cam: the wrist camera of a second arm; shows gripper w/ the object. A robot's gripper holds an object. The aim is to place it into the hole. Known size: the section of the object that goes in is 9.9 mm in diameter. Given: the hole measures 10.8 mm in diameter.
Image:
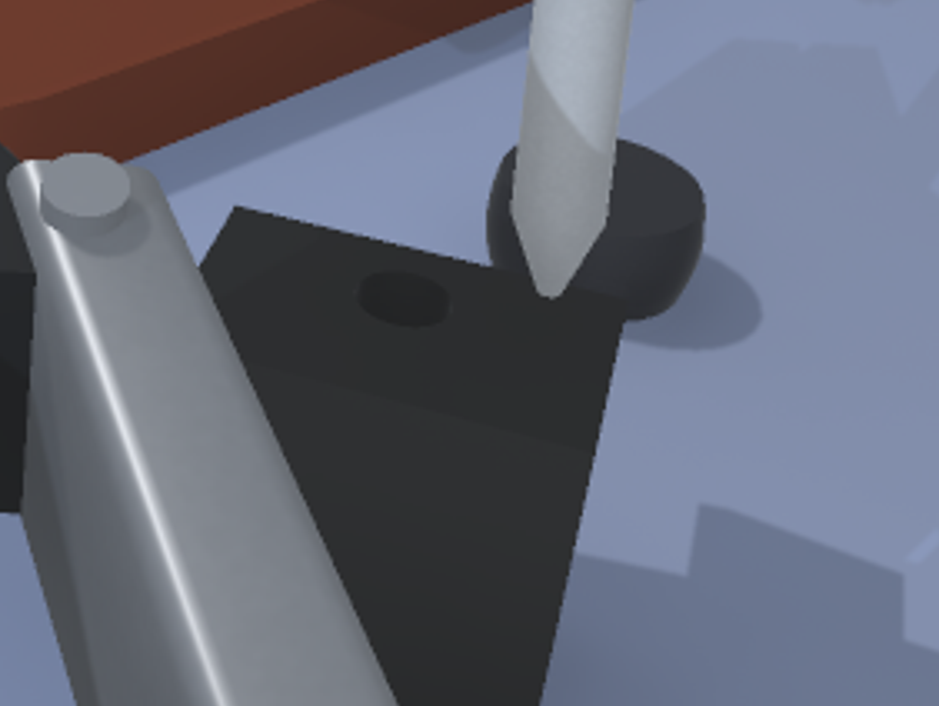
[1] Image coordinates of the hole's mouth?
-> (403, 298)
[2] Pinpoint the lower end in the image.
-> (548, 292)
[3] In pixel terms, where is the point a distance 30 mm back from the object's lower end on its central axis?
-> (580, 25)
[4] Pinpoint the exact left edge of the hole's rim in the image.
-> (355, 288)
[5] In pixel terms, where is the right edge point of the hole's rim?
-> (452, 308)
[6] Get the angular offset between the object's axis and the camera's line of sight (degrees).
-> 66°
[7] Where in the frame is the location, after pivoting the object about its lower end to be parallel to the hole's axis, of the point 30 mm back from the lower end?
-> (598, 44)
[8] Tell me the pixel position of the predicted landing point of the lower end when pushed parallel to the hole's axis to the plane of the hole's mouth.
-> (541, 331)
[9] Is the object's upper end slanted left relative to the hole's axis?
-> Yes
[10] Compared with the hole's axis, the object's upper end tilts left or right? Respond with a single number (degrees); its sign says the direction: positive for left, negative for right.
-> 4
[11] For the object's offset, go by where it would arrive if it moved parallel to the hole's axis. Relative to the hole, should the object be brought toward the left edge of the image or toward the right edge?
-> It should be brought toward the left edge.
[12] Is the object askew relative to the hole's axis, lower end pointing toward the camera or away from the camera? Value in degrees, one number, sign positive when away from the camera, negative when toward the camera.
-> -9
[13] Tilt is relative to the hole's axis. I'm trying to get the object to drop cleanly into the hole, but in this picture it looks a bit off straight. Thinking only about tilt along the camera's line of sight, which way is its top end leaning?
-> Away from the camera
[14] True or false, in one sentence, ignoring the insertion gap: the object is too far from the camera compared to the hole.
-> False, it is not too far from the camera.
